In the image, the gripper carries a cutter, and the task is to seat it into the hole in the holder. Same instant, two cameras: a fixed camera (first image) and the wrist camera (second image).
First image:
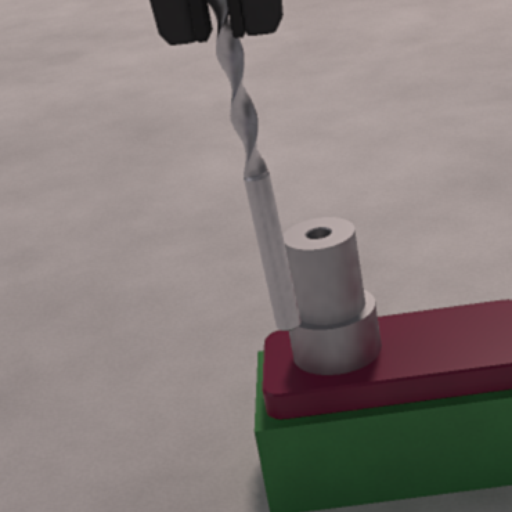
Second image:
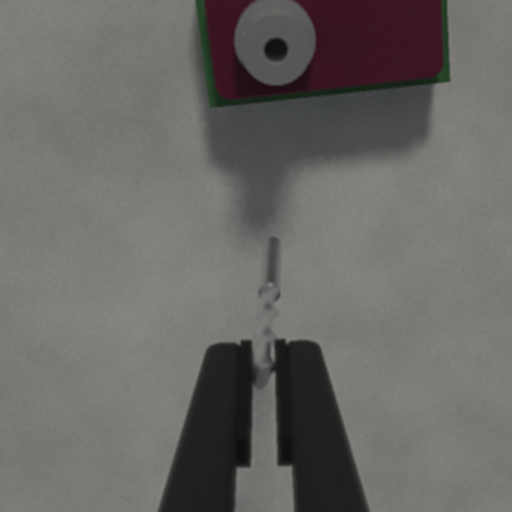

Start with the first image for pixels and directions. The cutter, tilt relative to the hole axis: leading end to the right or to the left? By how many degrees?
right, 2°

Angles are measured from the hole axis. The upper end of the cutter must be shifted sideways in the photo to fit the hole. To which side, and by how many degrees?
Right, 2°

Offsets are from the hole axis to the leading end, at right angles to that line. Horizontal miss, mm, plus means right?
-8 mm

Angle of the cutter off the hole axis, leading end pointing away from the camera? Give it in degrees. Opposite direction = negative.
0

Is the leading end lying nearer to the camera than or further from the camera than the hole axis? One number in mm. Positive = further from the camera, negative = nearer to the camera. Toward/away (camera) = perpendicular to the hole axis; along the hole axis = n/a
-42

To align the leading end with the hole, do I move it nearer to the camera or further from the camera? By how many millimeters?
further, 42 mm
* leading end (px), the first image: (289, 325)
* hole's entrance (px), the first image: (318, 233)
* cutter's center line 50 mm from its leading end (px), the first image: (230, 54)
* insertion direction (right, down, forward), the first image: [0.14, 0.89, 0.43]
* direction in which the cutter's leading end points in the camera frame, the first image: [0.18, 0.89, 0.43]
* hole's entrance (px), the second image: (276, 50)
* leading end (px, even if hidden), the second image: (272, 245)
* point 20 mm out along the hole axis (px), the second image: (277, 63)
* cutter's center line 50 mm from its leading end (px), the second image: (265, 339)
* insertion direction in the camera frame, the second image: [-0.03, -0.35, 0.94]
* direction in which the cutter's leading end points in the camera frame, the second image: [0.01, -0.35, 0.94]
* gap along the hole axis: 3 mm
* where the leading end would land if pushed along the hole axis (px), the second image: (272, 241)
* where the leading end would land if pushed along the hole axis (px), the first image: (291, 340)

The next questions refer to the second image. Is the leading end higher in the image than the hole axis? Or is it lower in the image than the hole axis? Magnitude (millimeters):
lower, 43 mm
